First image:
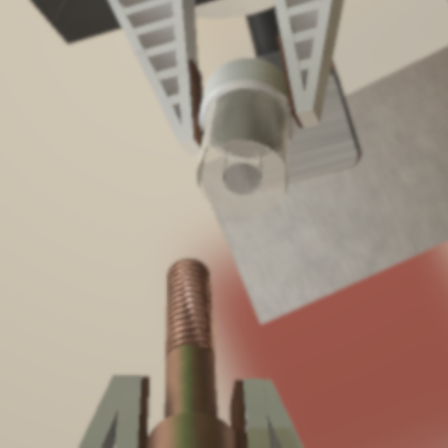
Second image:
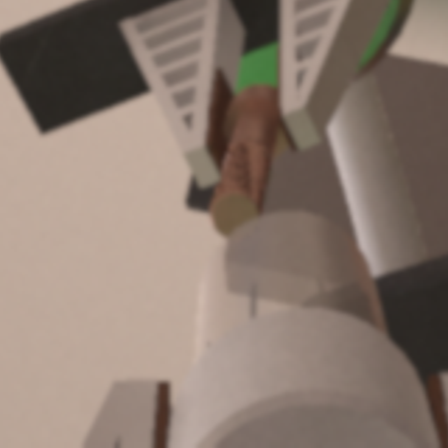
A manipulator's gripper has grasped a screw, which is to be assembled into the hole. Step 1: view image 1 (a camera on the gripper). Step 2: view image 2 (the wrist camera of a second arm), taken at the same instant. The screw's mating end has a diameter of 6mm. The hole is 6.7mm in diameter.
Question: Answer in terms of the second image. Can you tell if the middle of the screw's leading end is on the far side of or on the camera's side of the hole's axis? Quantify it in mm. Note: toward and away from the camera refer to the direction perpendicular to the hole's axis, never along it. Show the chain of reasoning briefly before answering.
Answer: Tip at (234, 216), hole at (287, 297)
Gap along the axis ≈ 26.2 mm
Pushed straight in, it lands at (234, 352)
Its miss has a component of 50.5 px away from the camera
Scale that way ≈ 10.98 px/mm
Offset = 50.5 / 10.98 = 4.6 mm
Answer: far side, 4.6 mm

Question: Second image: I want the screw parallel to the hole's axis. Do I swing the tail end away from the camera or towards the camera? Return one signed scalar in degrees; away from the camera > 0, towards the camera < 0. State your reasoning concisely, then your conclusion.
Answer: Tip at (234, 216)
20 mm back along its center line: (254, 142)
If it were straight, that would be at (234, 147)
The difference has a component of 4.8 px towards the camera
At about 7.39 px/mm, that's 4.8 / 7.39 = 0.6 mm
Its tail end leans asin(0.6 / 20) = 2° that way, so its tip points away from the camera
Answer: 2

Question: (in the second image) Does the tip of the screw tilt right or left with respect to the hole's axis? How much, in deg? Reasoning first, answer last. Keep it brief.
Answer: Tip at (234, 216)
20 mm back along its center line: (254, 142)
If it were straight, that would be at (234, 147)
The difference has a component of 20.1 px right
At about 7.53 px/mm, that's 20.1 / 7.53 = 2.7 mm
Its tail end leans asin(2.7 / 20) = 8° that way, so its tip points left
Answer: left, 8°

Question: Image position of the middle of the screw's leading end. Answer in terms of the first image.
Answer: (188, 274)

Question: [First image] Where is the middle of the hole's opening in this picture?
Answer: (242, 179)

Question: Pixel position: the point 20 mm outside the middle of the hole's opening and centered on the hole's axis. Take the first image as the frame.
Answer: (235, 262)

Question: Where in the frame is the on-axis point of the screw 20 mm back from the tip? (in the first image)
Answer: (191, 408)

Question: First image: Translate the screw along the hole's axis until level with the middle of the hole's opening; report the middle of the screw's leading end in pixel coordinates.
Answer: (207, 161)
